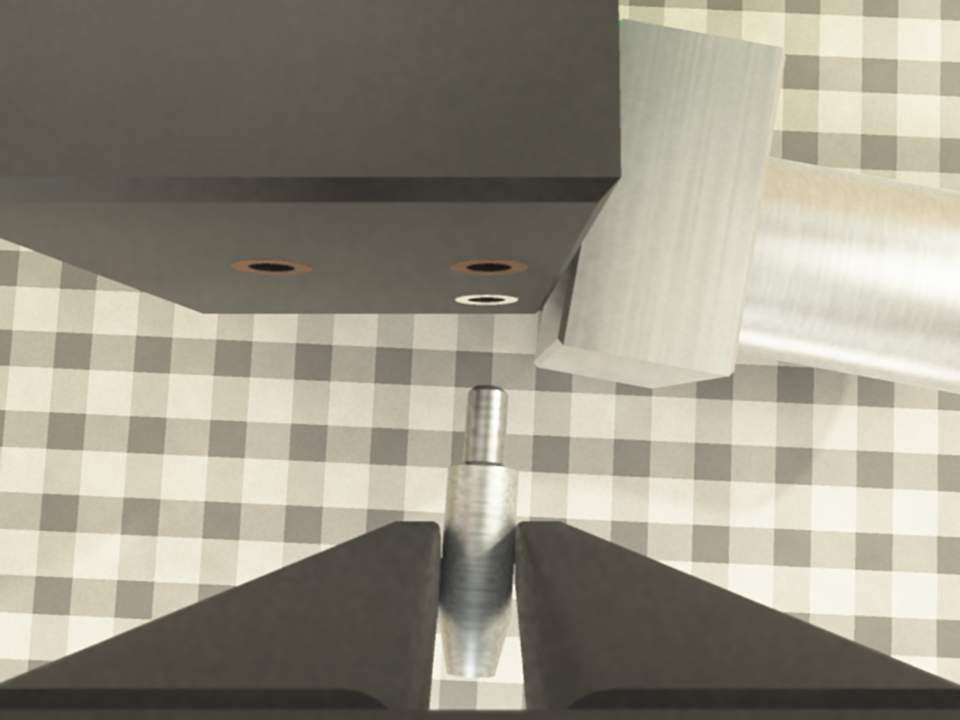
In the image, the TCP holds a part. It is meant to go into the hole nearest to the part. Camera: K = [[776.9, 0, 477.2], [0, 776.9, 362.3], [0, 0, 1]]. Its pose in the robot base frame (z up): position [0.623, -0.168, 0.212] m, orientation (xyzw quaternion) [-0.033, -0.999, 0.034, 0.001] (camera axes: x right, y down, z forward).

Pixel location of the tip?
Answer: [488, 388]
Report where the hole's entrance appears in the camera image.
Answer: [489, 267]
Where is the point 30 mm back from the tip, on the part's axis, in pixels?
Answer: [473, 622]
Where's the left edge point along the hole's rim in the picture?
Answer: [466, 267]
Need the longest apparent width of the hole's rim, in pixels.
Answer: 45 px
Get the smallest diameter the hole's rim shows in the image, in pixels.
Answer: 9 px
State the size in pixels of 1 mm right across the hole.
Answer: 7.6
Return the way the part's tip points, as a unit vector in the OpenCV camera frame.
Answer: [0.06, -0.97, 0.25]
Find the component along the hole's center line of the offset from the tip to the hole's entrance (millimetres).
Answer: 16 mm
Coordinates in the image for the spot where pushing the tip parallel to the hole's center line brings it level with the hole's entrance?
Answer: [488, 271]
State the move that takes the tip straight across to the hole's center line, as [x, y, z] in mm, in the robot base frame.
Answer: [-0.1, 0.0, 2.7]
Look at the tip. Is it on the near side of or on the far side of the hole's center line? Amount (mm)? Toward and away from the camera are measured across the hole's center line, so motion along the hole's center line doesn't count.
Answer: far side, 3 mm
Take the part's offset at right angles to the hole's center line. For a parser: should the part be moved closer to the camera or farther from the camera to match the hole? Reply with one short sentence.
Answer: It should be moved closer to the camera.
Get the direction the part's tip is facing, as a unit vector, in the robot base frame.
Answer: [-0.13, -0.97, -0.18]
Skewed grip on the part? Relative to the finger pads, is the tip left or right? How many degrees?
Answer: right, 4°
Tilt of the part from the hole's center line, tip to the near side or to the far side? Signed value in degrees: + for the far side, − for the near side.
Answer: 11
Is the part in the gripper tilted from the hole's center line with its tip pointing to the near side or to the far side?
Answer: far side
